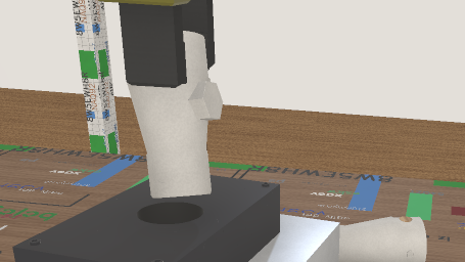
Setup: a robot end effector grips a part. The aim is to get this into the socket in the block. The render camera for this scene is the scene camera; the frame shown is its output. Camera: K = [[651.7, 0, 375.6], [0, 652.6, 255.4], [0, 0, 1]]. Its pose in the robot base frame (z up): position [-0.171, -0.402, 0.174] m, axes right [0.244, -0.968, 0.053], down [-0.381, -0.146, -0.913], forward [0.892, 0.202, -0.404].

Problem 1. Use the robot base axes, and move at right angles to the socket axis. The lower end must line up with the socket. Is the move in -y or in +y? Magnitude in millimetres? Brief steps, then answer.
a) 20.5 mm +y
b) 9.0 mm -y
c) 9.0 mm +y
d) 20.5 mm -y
Move right ≈ -5.3 mm, along [0.52, -0.86, 0.00]
Move away from the camera ≈ 8.5 mm, along [0.86, 0.52, 0.00]
y: -5.3 × -0.86 + 8.5 × 0.52 = 9.0 mm
So: c

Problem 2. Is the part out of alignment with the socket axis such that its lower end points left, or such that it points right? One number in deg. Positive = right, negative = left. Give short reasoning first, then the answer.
Lower end at (181, 195)
30 mm back along its center line: (174, 125)
If it were straight, that would be at (177, 127)
The difference has a component of 2.6 px left
At about 2.48 px/mm, that's 2.6 / 2.48 = 1.0 mm
Its upper end leans asin(1.0 / 30) = 2° that way, so its lower end points right
So: 2

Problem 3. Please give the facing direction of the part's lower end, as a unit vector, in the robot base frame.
[-0.25, -0.19, -0.95]

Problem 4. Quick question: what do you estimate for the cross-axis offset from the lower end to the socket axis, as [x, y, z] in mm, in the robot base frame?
[4.5, 8.9, 0.0]

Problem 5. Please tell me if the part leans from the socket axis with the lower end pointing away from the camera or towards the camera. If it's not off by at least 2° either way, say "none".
towards

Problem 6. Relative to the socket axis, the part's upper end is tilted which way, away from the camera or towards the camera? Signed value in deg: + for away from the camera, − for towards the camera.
18

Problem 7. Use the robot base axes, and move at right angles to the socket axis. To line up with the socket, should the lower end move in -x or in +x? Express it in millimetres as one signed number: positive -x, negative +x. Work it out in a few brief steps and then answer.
Move right ≈ -5.3 mm, along [0.52, -0.86, 0.00]
Move away from the camera ≈ 8.5 mm, along [0.86, 0.52, 0.00]
x: -5.3 × 0.52 + 8.5 × 0.86 = 4.6 mm
So: -4.6

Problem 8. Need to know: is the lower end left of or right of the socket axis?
right

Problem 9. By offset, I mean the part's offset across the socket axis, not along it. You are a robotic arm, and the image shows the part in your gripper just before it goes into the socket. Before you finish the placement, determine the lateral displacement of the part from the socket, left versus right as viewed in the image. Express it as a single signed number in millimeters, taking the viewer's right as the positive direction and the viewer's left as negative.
+5.3 mm

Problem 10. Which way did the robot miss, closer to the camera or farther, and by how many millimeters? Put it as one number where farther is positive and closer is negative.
-8.5 mm

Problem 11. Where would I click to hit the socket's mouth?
(170, 212)

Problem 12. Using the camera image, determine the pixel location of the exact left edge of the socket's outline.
(136, 214)

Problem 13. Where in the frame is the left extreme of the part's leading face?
(152, 198)

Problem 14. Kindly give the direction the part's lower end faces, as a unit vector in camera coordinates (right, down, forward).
[0.07, 0.99, 0.13]

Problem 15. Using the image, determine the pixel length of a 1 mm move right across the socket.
2.3

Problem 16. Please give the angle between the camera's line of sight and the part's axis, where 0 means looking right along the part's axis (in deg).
89°

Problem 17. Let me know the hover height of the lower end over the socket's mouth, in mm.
10.5 mm

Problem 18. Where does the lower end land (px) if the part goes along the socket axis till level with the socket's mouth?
(183, 218)

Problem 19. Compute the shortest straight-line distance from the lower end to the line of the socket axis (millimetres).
10.0 mm
